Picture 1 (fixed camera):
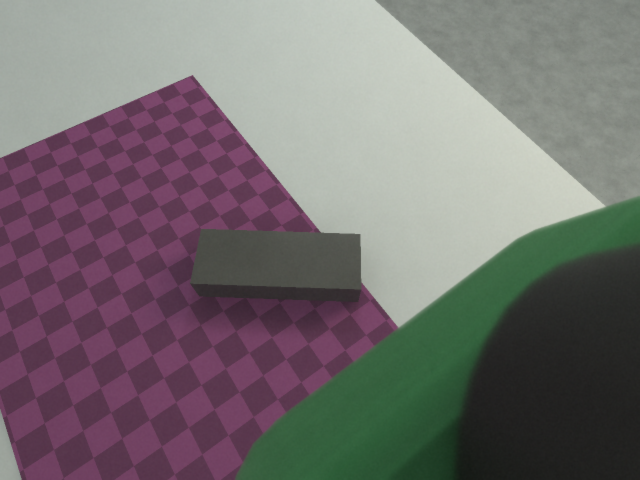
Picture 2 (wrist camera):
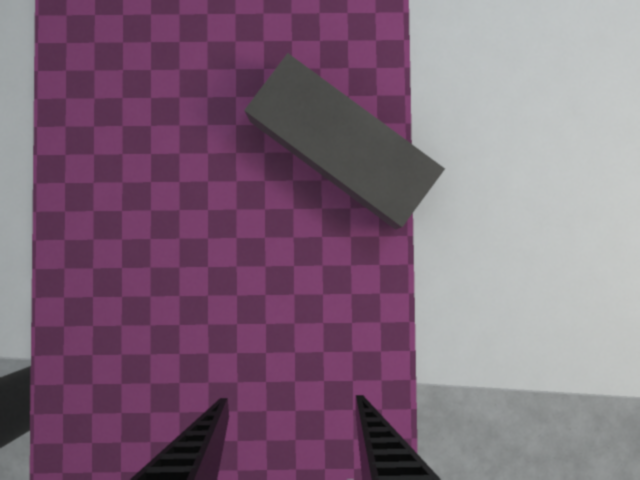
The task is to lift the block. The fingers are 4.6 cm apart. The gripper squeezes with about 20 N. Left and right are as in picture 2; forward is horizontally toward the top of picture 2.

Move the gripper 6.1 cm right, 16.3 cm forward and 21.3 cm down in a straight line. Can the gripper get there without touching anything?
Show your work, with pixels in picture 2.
Path of the gripper's tip: (292, 405) to (379, 125)
Height above the table: 21.5 cm to 0.2 cm
After 23.6 cm, a finger hits the block at (343, 149).
Answer: No
